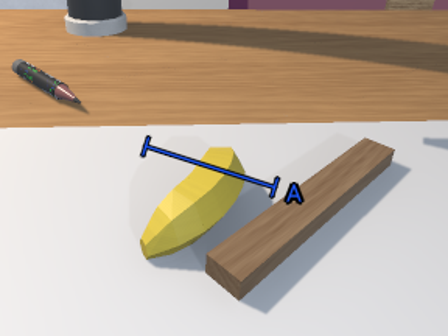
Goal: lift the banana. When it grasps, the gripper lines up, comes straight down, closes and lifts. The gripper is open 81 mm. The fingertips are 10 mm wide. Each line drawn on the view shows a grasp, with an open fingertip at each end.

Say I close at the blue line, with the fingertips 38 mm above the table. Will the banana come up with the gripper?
No
